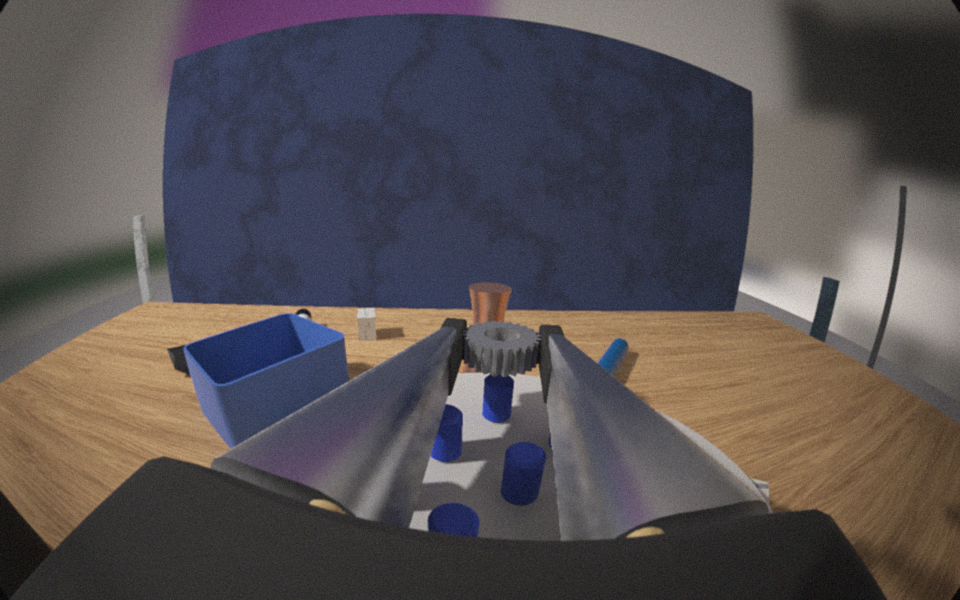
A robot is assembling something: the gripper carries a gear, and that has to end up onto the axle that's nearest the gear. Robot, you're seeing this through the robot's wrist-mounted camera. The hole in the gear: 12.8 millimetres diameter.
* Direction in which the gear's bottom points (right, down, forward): [-0.04, 0.96, 0.28]
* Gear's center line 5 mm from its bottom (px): (500, 346)
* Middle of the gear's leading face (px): (500, 358)
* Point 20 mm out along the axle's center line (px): (503, 329)
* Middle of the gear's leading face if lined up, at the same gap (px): (501, 357)
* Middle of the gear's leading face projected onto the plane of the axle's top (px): (498, 379)
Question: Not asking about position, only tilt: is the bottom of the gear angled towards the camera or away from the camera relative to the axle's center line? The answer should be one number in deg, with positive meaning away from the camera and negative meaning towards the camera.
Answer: 0
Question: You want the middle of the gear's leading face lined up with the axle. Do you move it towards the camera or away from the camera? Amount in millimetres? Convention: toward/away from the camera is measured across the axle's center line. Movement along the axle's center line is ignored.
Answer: Away, 1 mm
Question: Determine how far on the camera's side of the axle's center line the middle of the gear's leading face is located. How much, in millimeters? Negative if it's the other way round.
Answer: 1
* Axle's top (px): (499, 378)
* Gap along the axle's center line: 9 mm
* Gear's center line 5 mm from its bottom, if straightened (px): (500, 346)
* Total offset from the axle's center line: 1 mm
